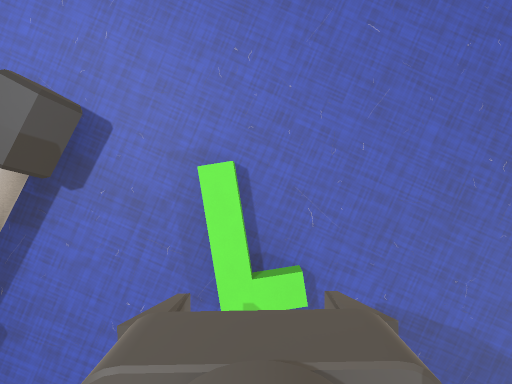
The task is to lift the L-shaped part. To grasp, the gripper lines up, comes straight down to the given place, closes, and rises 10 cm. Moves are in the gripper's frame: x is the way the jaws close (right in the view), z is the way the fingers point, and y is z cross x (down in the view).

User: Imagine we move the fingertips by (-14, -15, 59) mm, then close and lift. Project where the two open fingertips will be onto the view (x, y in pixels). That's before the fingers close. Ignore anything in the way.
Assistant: (186, 252) and (284, 251)

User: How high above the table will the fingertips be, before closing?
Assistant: 5 mm

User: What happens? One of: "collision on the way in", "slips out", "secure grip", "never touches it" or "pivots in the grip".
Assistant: secure grip

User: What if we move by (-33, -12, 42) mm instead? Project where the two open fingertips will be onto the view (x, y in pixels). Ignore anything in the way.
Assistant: (148, 265) and (254, 263)

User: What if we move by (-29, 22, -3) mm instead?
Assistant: (127, 361) and (263, 359)

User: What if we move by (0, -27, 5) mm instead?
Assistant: (191, 252) and (321, 249)
